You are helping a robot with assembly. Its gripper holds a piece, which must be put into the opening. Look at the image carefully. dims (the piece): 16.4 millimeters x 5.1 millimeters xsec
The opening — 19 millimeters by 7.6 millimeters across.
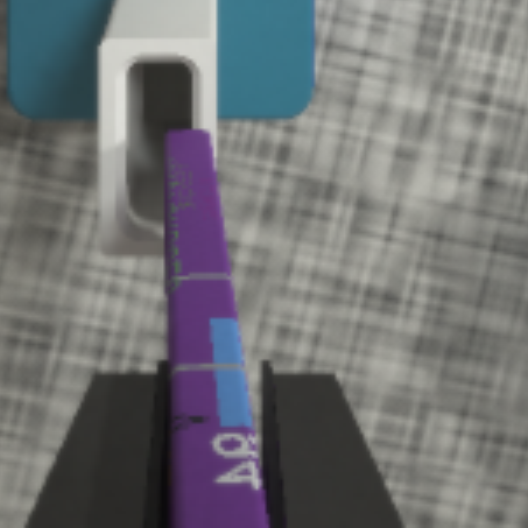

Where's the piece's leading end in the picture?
(188, 206)
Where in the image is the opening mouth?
(158, 148)
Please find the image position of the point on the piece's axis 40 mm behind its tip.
(204, 435)
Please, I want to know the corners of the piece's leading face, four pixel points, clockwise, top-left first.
(165, 130), (211, 129), (211, 283), (164, 285)
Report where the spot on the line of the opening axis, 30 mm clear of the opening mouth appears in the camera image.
(139, 305)
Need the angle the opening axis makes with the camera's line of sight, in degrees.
24°
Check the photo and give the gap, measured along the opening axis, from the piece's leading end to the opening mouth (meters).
0.0019 m
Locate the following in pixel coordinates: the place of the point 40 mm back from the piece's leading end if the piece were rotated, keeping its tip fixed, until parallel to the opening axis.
(174, 480)
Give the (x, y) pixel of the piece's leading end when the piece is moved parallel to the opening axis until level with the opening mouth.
(188, 198)
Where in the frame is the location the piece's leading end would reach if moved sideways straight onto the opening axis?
(157, 155)
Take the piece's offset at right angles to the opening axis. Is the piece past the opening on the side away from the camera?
Yes
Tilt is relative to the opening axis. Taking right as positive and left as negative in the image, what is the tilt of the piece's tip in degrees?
-3°
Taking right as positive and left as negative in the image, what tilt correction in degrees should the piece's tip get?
3°
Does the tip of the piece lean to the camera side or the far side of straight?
It leans to the far side, by 5°.
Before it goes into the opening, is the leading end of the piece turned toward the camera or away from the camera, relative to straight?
away
